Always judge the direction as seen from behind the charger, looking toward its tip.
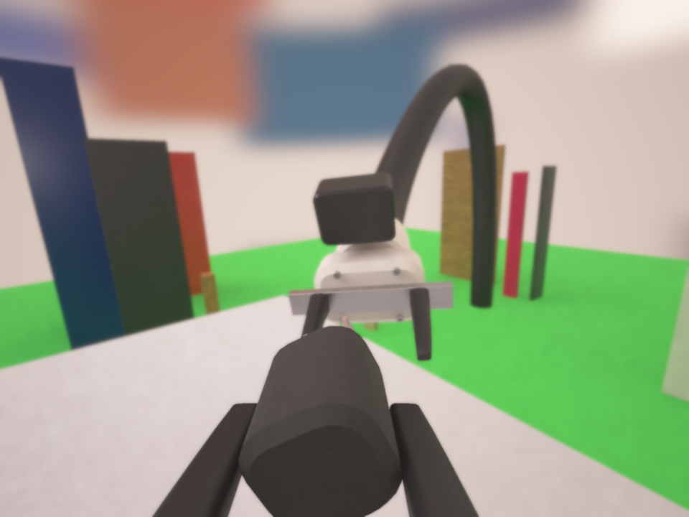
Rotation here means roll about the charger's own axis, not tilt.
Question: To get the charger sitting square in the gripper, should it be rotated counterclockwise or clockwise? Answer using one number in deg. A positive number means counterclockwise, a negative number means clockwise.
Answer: -27.2
